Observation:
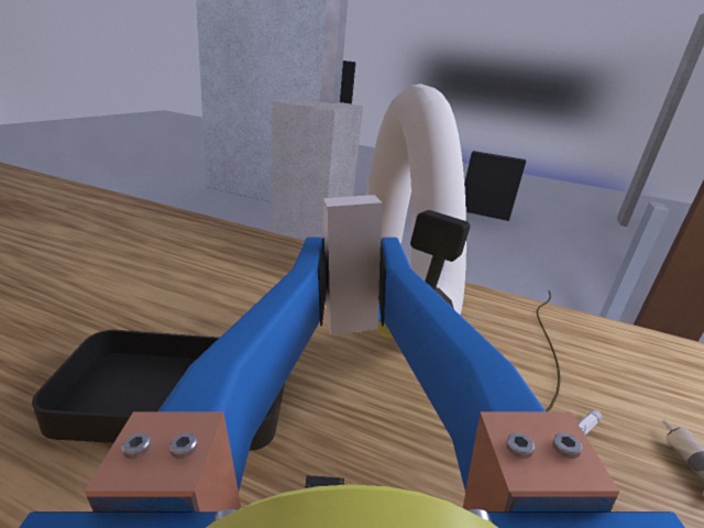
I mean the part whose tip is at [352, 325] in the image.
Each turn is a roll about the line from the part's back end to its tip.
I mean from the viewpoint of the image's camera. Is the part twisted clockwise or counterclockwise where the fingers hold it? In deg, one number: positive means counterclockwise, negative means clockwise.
13

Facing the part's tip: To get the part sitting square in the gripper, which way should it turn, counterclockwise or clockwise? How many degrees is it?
13° counterclockwise

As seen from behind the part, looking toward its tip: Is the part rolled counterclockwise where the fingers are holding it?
Yes
